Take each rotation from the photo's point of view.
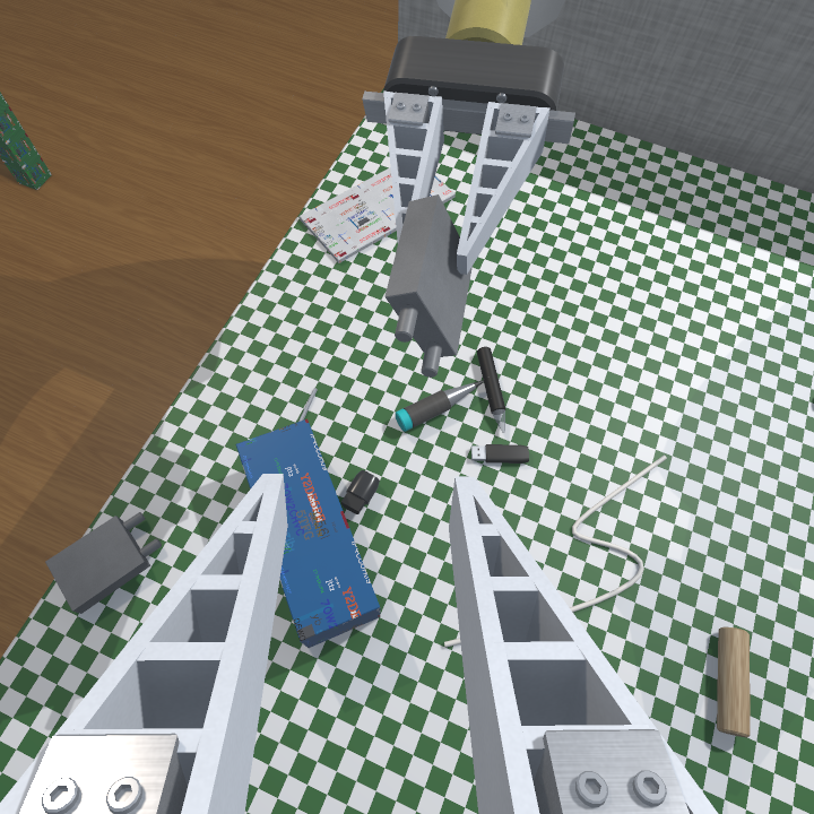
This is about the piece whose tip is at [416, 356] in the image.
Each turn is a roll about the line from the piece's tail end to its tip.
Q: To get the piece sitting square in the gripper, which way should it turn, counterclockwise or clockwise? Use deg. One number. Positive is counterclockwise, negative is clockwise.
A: -22.7
